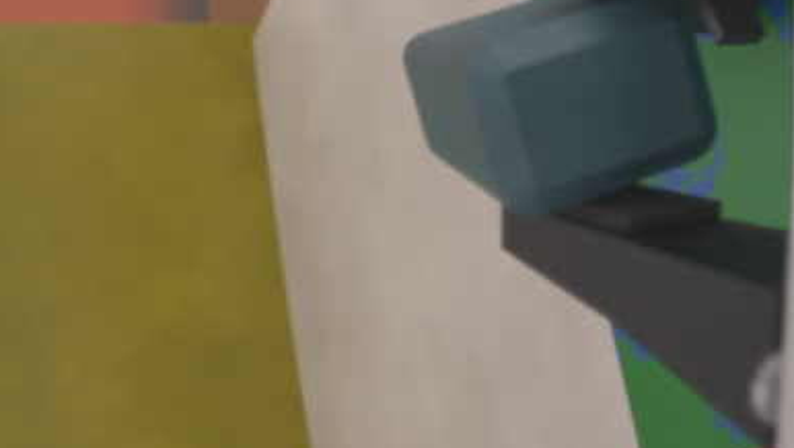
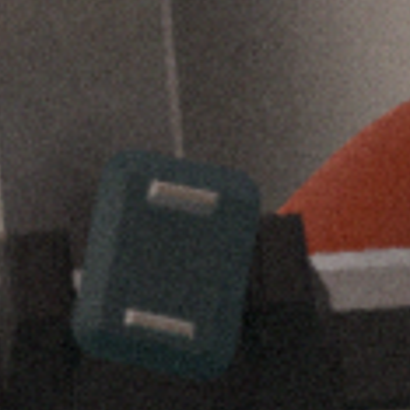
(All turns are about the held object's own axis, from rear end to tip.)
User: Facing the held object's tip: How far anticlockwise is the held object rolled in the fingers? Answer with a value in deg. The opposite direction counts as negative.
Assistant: -16.5
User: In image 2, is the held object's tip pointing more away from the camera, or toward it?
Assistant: toward
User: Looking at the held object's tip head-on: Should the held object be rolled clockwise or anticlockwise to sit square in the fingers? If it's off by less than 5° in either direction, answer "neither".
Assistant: anticlockwise
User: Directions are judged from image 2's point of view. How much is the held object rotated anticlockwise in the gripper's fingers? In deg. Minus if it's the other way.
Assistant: -16.5
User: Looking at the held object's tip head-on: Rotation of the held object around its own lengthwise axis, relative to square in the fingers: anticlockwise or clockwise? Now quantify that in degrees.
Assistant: 16.5° clockwise
